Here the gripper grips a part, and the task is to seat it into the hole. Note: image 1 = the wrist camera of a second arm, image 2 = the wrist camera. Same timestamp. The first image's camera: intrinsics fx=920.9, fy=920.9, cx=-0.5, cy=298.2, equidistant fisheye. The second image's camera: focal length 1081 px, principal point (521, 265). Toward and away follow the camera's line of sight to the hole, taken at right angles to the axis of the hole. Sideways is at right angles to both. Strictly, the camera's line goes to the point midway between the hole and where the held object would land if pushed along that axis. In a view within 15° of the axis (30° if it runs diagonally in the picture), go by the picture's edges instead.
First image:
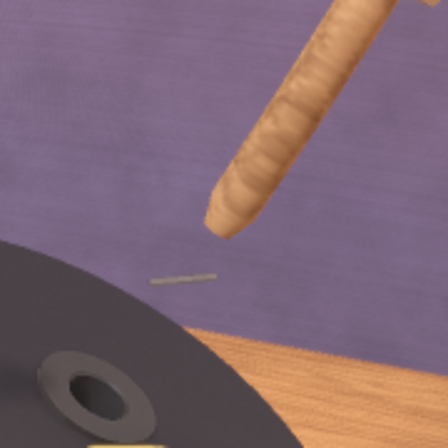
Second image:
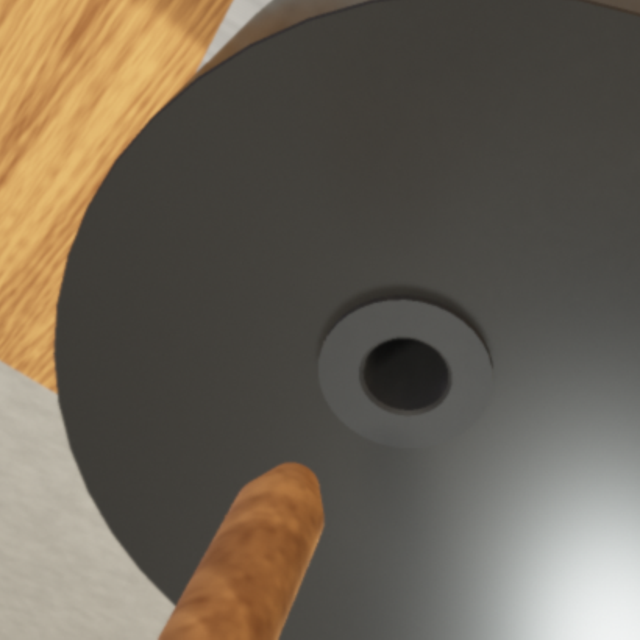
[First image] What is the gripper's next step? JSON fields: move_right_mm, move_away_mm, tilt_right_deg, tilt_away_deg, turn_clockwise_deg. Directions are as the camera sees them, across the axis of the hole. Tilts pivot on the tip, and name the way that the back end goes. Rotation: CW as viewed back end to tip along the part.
{"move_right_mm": -1.9, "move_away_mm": -12.9, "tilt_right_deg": -1, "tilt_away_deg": -5, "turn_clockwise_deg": 0}
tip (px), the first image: (217, 230)
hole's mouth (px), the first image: (99, 395)
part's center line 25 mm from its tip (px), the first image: (284, 128)
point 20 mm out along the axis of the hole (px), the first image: (145, 323)
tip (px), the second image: (293, 484)
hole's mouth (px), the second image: (405, 376)
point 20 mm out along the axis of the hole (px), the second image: (388, 453)
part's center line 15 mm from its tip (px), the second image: (256, 563)
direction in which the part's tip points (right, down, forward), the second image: [0.07, -0.37, 0.93]
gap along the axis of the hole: 40.1 mm
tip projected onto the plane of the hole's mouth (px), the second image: (349, 319)
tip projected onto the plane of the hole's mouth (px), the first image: (123, 374)
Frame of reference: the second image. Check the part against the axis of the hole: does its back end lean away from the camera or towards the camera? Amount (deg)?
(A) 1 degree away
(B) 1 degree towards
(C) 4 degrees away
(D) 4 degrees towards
D
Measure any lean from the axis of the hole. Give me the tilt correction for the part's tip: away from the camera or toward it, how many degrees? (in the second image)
Toward the camera, 4°
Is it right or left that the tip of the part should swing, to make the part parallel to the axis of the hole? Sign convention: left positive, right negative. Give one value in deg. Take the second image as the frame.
4
